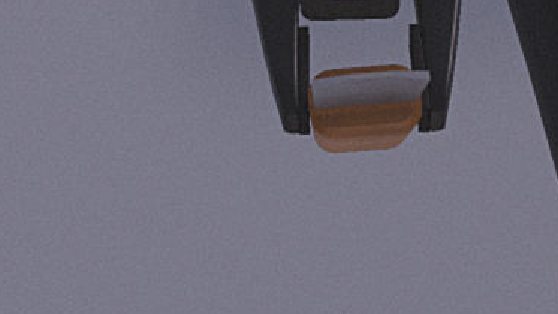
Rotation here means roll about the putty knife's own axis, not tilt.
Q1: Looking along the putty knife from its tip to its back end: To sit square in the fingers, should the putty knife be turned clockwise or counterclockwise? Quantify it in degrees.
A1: clockwise, 3 degrees

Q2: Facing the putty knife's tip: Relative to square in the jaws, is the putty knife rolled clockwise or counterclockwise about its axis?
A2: counterclockwise

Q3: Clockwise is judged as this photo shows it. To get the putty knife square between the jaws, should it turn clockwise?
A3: yes
